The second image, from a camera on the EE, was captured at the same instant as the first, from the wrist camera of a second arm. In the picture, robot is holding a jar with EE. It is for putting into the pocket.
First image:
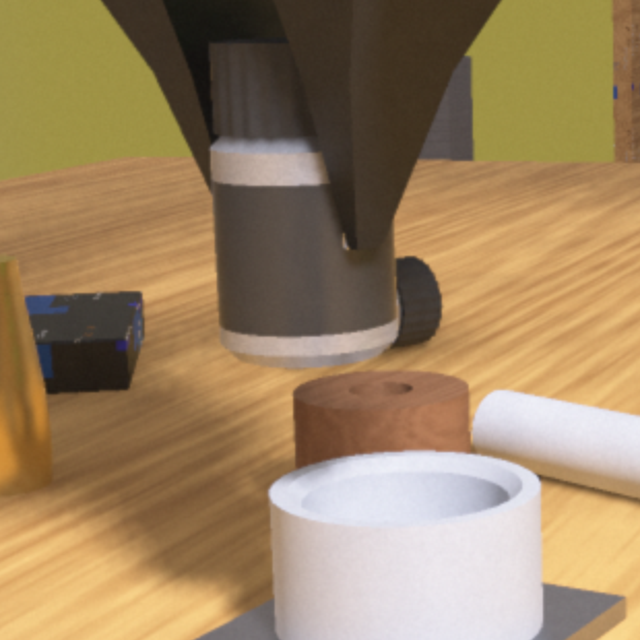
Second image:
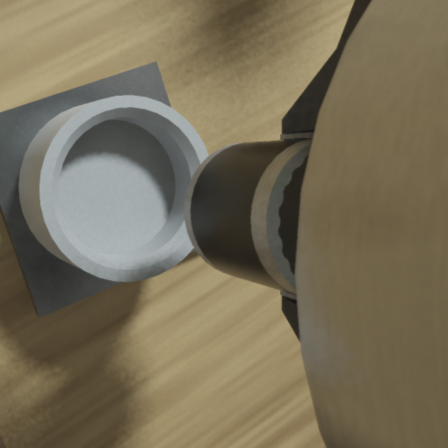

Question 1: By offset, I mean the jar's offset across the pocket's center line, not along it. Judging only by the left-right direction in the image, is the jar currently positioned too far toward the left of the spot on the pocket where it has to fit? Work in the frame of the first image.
Yes
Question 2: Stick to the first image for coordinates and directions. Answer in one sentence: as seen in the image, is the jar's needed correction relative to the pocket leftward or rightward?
Its needed correction is rightward.
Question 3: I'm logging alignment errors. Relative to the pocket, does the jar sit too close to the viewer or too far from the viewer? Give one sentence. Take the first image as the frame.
It sits too close to the viewer.
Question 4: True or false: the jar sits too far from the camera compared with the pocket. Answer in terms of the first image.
False
